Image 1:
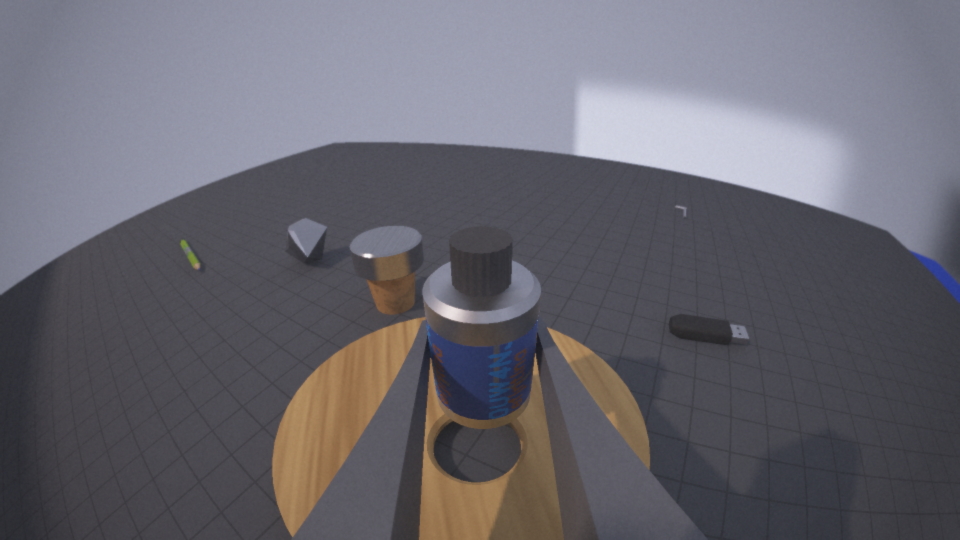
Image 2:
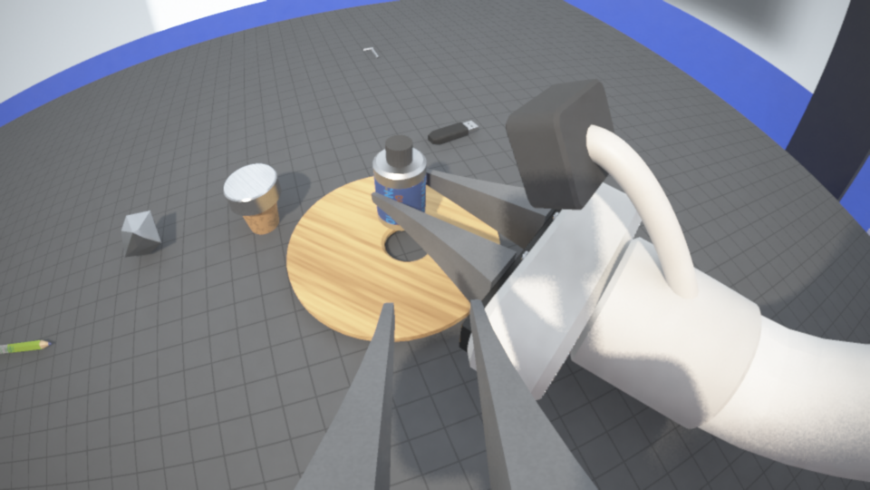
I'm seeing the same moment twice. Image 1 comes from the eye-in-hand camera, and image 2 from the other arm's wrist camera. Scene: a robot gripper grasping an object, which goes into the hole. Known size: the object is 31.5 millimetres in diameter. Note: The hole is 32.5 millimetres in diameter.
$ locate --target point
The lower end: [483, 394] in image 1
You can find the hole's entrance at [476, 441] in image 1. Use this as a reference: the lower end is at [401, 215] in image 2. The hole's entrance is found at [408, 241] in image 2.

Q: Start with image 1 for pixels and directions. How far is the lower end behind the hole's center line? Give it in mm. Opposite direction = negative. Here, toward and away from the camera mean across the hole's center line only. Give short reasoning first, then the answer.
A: Image 1: lower end at [483, 394], hole at [476, 441]
Image 2: lower end at [401, 215], hole at [408, 241]
Let g be the gap along the axis, d the offset away from image 1's camera, and s the offset to the right in image 1
s ≈ 3.0 mm
In image 1 it looks 16.0 mm out along the axis: 0.56 g + 0.83 d - 0.02 s = 16.0
In image 2 it looks -3.3 mm across the axis (right is positive): -0.74 d + 0.67 s = -3.3
Solving: g = 18.0 mm, d = 7.2 mm
Answer: 7.2
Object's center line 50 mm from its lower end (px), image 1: [481, 267]
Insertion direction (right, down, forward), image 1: [0.02, 0.87, 0.49]
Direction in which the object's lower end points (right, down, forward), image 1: [0.02, 0.86, 0.50]
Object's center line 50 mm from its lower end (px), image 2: [399, 154]
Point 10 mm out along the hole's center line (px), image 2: [407, 231]
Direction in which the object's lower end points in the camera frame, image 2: [-0.02, 0.65, 0.76]
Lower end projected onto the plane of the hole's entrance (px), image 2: [402, 233]
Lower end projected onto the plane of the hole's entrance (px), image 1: [484, 425]
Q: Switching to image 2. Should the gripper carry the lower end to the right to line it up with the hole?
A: Yes
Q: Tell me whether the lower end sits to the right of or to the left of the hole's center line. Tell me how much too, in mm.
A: Left, 3.3 mm
